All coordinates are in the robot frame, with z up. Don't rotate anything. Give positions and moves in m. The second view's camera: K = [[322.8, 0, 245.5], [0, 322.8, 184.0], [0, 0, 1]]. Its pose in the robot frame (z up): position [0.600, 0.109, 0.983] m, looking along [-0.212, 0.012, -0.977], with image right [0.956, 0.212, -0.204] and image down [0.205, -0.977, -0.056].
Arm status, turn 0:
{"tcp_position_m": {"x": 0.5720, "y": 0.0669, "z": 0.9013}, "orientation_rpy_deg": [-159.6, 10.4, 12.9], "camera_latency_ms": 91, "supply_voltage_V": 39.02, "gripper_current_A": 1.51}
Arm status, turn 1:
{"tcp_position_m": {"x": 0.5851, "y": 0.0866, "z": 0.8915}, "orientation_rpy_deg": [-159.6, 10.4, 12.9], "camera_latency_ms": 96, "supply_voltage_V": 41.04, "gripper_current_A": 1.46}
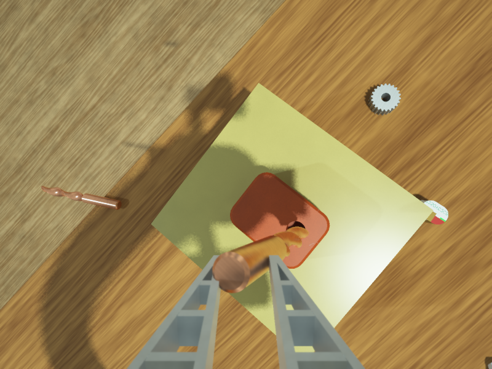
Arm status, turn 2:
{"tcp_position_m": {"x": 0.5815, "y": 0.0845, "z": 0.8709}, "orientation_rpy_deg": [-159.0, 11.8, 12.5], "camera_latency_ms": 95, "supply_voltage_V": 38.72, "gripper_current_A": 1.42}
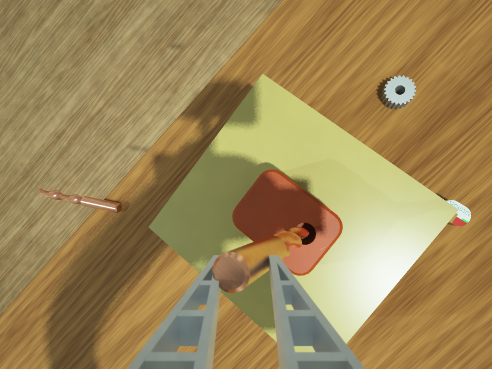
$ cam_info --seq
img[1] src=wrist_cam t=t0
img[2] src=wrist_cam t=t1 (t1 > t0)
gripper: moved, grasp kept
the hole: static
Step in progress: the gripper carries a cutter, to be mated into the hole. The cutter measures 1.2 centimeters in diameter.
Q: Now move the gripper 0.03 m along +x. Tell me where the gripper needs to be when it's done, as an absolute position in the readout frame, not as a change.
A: {"x": 0.6115, "y": 0.0845, "z": 0.8709}

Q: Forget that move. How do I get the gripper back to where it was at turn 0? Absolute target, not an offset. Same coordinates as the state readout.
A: {"x": 0.5720, "y": 0.0669, "z": 0.9013}
